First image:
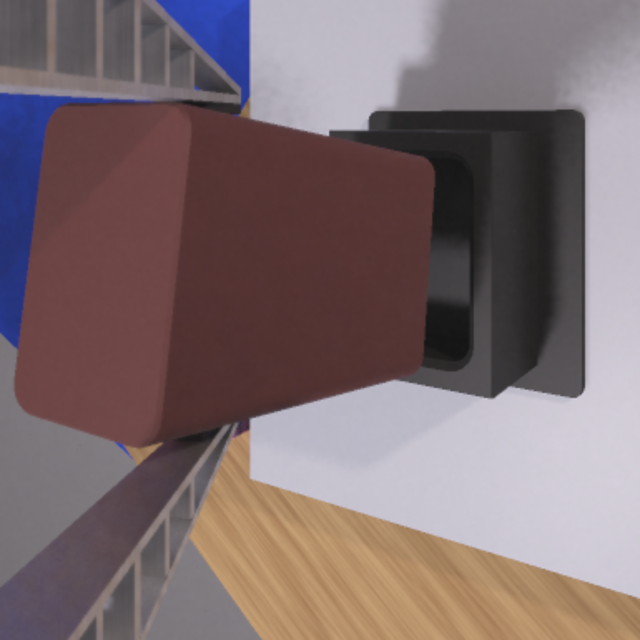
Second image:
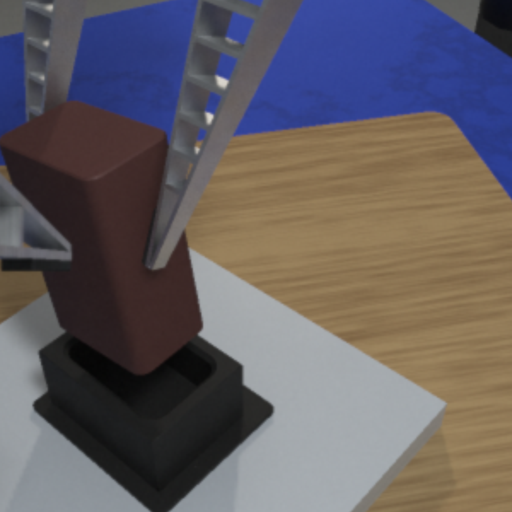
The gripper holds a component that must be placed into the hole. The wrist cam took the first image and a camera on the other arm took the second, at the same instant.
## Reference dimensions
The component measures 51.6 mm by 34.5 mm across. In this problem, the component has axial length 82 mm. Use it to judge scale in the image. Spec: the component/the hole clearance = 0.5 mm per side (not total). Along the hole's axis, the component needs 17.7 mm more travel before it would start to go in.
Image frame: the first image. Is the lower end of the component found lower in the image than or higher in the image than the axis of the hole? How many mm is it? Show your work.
Tip at (367, 259), hole at (405, 256)
Gap along the axis ≈ 17.7 mm
Pushed straight in, it lands at (403, 249)
Its miss has a component of 7.8 px up in the image
Scale that way ≈ 3.83 px/mm
Offset = 7.8 / 3.83 = 2.0 mm
Final answer: Higher, 2.0 mm

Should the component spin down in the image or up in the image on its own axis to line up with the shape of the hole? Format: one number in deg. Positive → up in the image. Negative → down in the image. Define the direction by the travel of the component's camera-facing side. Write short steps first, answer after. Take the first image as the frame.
Across its tip, its midline runs from (359, 364) to (375, 157)
Matched to the hole, that would run from (359, 364) to (375, 157)
So it's rolled about 0°
Final answer: 0

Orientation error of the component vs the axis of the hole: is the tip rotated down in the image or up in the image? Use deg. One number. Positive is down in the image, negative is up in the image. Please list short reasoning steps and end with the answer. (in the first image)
Tip at (367, 259)
50 mm back along its center line: (230, 260)
If it were straight, that would be at (230, 298)
The difference has a component of 35.9 px up in the image
At about 5.26 px/mm, that's 35.9 / 5.26 = 6.8 mm
Its rear end leans asin(6.8 / 50) = 8° that way, so its tip points down in the image
Final answer: 8
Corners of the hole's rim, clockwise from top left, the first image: (348, 155), (466, 159), (466, 367), (348, 346)
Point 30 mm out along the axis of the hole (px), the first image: (342, 275)
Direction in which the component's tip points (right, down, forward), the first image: [0.52, 0.14, 0.84]
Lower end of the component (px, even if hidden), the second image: (130, 325)
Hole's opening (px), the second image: (138, 357)
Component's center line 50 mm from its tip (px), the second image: (101, 217)
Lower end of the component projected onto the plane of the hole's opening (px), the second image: (134, 356)

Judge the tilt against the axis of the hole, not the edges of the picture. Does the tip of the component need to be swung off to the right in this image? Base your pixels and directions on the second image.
No.

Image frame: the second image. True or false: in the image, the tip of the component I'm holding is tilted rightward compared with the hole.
True
